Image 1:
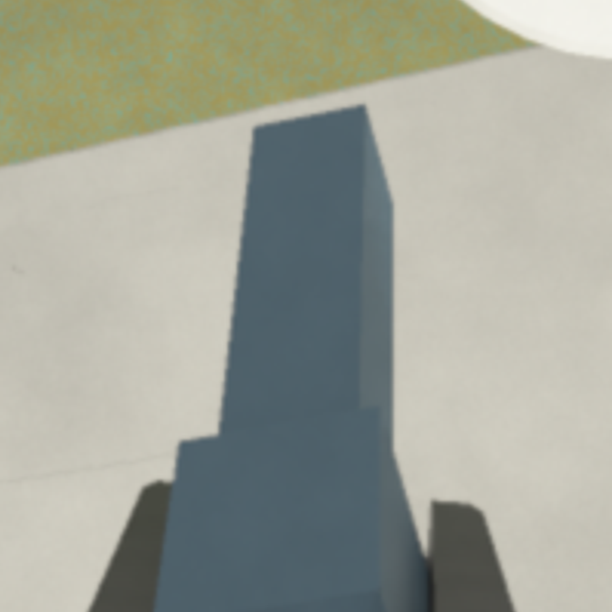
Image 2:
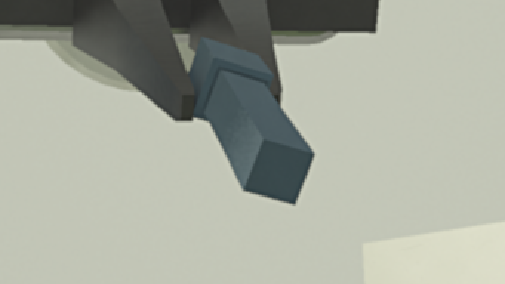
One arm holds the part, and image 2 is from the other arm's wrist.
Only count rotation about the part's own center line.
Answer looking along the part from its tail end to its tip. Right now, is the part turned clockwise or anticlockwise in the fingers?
anticlockwise

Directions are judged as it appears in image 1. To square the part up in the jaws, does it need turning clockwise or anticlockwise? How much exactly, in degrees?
17° clockwise

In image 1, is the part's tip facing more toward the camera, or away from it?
away

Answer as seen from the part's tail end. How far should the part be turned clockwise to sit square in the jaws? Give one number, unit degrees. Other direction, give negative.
17
